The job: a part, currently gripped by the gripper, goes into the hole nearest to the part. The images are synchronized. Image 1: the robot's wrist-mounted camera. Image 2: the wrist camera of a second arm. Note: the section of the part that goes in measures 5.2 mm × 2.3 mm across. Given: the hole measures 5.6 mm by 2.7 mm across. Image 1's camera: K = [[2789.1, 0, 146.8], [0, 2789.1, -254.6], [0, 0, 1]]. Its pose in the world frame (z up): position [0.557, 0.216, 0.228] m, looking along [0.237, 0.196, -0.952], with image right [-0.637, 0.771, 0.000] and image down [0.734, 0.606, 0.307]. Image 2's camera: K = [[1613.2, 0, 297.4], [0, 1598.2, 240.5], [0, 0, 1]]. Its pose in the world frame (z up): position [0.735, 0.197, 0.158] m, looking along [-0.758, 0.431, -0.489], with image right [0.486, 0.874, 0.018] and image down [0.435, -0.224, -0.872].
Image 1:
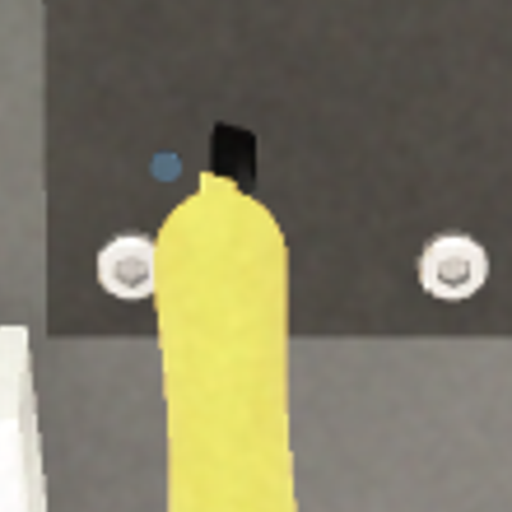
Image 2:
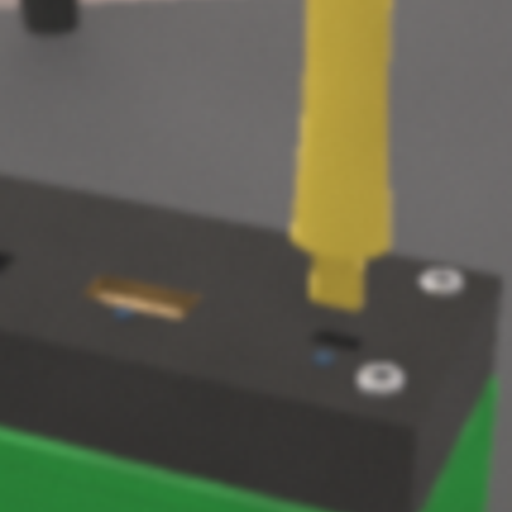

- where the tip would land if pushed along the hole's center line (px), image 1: [214, 168]
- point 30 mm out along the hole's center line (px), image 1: [250, 416]
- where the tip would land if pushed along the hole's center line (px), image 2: [337, 345]

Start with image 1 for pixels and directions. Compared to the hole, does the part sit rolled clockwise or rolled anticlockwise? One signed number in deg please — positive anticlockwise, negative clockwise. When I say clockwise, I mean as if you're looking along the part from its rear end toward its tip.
-1
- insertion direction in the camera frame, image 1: [0.00, -0.31, 0.95]

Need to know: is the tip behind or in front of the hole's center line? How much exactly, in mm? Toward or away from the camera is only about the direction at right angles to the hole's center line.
0.2 mm behind
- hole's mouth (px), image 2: [338, 339]
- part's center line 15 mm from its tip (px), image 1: [223, 332]
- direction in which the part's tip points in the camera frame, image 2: [-0.02, 0.87, 0.49]
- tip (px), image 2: [338, 300]
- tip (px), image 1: [216, 209]
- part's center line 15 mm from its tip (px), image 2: [343, 169]
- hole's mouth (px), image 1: [233, 164]

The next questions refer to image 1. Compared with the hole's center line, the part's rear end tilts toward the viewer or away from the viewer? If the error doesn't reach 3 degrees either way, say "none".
none

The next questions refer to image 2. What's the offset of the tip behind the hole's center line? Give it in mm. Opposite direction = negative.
-1.2

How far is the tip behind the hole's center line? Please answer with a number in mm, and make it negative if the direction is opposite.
-1.2
